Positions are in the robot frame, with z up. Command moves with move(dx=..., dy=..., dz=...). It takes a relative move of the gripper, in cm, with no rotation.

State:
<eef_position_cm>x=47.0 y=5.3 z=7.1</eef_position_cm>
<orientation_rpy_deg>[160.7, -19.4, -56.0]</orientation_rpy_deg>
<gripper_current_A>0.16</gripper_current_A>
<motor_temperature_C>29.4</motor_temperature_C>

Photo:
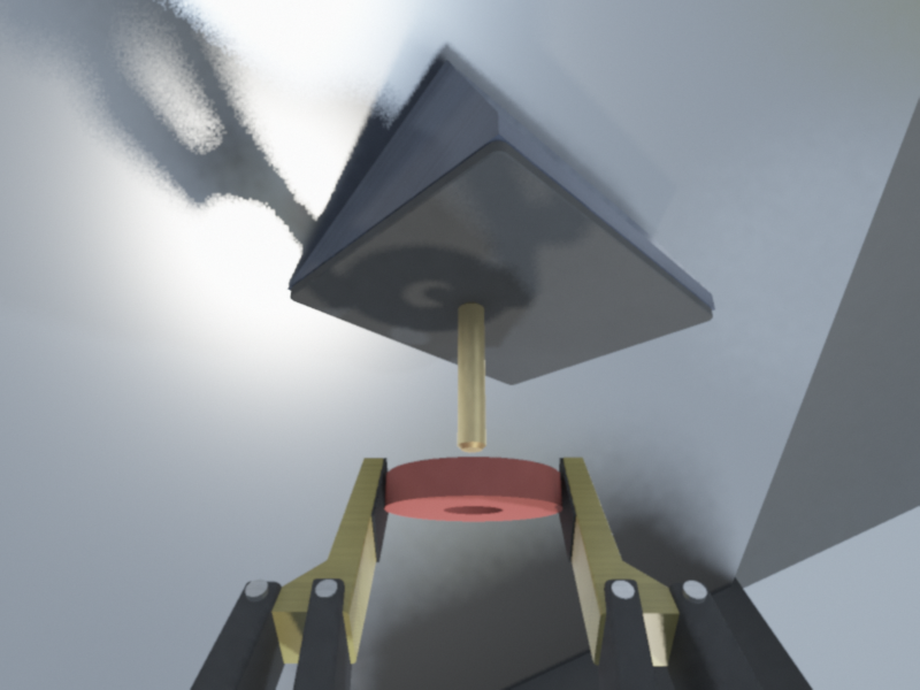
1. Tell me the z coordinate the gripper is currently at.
7.1
